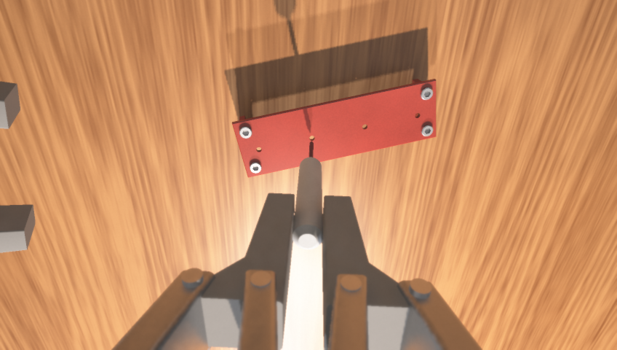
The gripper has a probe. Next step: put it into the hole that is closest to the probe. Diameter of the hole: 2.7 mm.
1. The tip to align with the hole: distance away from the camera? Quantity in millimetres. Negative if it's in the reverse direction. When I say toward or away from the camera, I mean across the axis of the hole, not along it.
0
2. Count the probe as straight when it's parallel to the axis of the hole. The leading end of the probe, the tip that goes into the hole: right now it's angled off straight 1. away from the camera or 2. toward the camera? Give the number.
1
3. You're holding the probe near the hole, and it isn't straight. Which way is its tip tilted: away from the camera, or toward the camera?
away
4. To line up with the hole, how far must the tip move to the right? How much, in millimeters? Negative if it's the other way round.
1
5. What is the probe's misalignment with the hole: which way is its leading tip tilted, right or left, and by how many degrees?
Right, 8 degrees
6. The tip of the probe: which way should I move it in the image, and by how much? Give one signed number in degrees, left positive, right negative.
8°
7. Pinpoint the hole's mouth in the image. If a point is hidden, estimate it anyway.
(312, 138)
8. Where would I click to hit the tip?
(311, 141)
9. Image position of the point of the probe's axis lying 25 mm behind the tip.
(310, 163)
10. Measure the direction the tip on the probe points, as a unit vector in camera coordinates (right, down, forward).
[0.03, -0.47, 0.88]
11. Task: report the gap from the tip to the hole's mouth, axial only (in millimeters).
3 mm
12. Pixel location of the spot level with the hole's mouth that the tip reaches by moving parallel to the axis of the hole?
(310, 139)
